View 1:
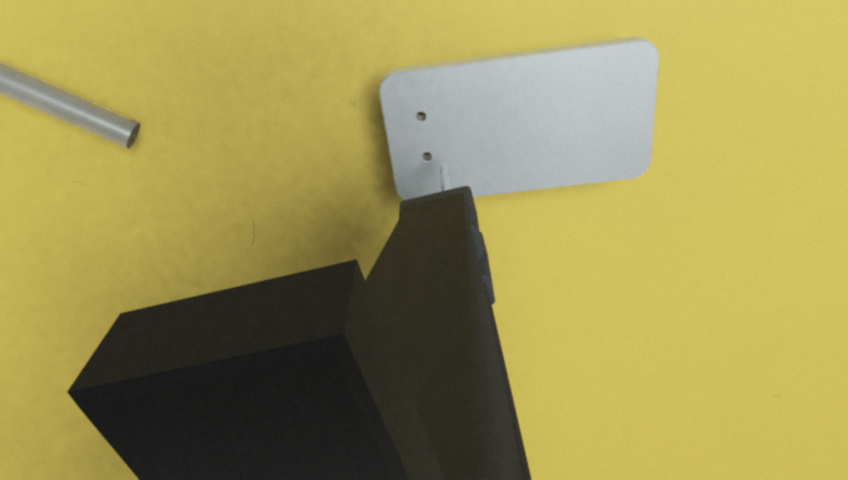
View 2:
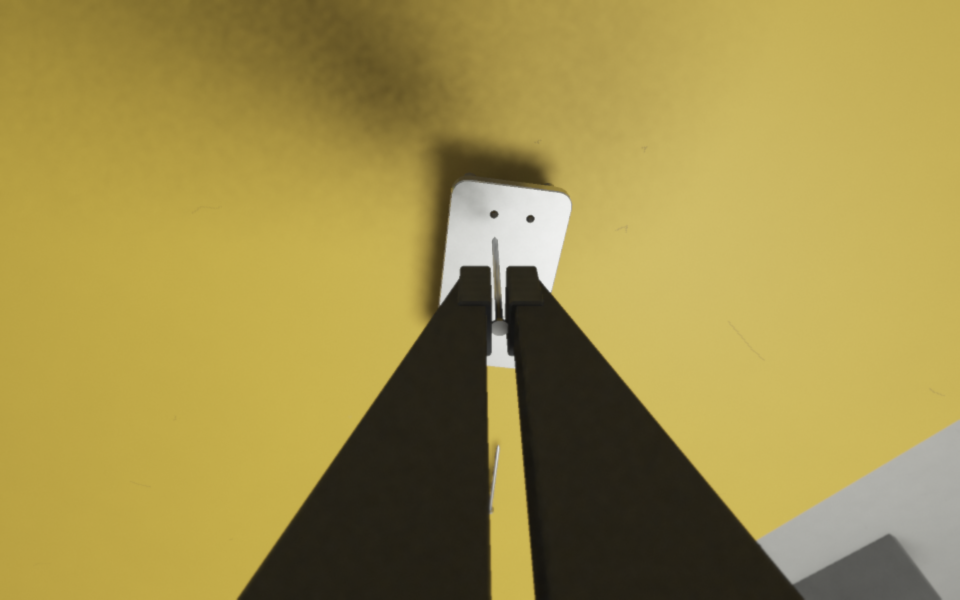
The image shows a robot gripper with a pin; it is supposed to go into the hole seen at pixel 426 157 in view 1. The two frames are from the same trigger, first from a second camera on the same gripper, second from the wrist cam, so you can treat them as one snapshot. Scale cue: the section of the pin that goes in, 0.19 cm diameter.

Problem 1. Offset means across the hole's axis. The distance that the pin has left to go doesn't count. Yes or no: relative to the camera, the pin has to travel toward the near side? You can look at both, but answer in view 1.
No
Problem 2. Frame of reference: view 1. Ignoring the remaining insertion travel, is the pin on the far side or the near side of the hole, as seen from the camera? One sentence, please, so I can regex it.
It is on the near side.
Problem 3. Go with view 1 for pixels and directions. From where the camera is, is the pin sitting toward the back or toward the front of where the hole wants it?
front
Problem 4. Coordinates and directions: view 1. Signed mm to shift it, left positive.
4.4 mm
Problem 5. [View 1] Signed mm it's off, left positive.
-4.4 mm
